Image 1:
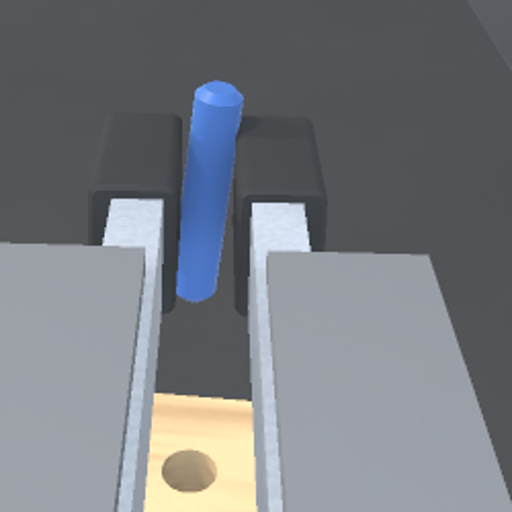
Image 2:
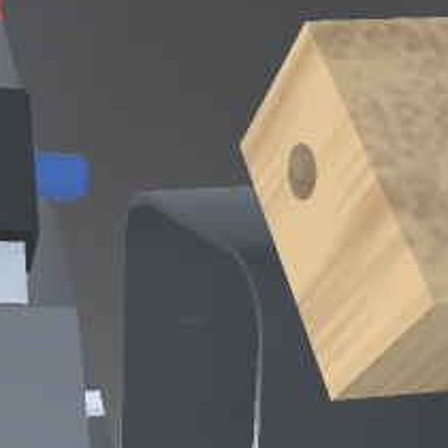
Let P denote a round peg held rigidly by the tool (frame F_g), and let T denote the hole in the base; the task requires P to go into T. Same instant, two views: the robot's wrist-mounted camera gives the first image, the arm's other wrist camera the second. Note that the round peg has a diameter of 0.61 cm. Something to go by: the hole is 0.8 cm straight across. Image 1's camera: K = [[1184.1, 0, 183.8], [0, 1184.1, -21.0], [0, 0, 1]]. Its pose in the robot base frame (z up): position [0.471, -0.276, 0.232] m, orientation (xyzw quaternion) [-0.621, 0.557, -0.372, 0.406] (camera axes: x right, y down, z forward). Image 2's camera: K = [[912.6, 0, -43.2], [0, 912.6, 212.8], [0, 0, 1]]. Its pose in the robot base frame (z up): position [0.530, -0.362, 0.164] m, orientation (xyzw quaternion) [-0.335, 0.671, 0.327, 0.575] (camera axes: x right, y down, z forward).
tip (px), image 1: (192,293)
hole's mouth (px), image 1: (189,470)
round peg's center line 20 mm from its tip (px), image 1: (210,160)
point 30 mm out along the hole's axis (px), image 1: (191,299)
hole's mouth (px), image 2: (301,171)
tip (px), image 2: (84,178)
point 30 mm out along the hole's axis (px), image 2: (89,182)
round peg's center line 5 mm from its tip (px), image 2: (48,175)
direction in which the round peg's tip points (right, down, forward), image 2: [0.98, 0.06, 0.17]
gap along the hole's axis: 30 mm
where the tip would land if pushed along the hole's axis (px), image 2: (299,167)
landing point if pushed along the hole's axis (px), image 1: (189,466)
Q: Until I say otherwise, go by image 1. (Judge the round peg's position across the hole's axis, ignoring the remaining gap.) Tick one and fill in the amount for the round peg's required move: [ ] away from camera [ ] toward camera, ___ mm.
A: Toward camera, 1 mm
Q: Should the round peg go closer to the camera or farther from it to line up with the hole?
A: Closer
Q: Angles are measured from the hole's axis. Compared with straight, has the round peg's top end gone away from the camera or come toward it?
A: Away
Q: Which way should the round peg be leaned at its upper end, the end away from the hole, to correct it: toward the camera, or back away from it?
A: Toward the camera
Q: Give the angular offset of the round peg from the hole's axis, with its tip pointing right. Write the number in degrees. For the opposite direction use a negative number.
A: -6
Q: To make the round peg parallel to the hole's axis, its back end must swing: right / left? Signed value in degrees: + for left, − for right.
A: 6
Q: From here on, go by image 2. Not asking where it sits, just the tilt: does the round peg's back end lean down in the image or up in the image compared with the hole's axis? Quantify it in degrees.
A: 6° up
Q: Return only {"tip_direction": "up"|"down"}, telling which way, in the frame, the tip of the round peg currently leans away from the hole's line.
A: {"tip_direction": "down"}
